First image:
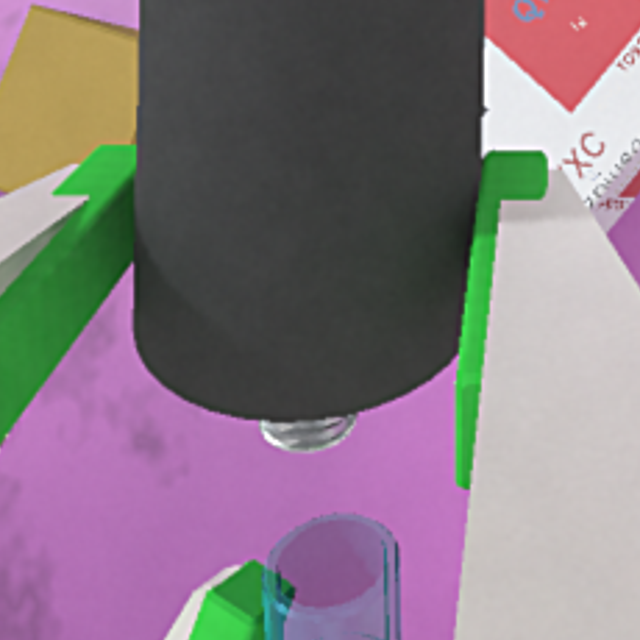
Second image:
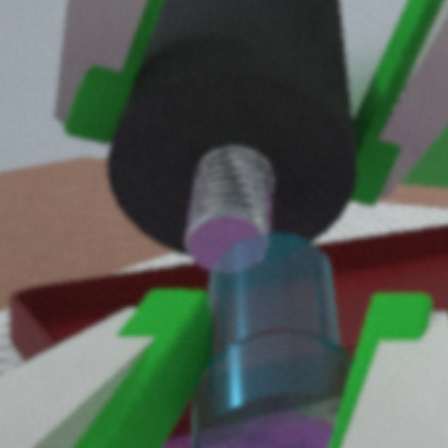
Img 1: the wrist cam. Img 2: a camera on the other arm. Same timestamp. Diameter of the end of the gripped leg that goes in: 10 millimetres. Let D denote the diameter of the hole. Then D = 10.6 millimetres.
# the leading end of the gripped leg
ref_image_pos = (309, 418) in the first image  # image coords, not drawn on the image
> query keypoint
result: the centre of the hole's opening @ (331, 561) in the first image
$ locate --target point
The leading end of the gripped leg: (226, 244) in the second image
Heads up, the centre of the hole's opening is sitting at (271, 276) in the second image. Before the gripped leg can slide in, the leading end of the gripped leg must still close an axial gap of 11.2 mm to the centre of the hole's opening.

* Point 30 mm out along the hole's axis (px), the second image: (261, 124)
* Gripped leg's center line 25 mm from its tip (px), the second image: (241, 123)
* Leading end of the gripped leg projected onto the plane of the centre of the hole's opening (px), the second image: (227, 310)
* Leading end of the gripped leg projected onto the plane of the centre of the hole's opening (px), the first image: (313, 514)

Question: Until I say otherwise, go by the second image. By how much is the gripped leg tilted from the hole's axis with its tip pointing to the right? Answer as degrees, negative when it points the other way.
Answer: -5

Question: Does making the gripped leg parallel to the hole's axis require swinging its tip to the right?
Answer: Yes

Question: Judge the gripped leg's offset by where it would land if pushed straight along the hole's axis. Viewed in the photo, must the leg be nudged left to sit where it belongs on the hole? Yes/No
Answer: No

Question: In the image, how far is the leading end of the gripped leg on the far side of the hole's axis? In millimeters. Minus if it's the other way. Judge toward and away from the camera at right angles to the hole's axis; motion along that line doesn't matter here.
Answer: 5

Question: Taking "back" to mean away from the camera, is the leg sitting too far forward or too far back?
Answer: too far back

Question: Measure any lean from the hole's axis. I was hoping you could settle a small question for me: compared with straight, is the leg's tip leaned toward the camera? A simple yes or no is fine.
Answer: No

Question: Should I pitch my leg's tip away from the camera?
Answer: No.

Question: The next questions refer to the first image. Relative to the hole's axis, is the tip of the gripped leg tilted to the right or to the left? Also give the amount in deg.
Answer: 3° left

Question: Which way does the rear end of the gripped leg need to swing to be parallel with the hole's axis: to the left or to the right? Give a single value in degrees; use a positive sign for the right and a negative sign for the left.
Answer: -3
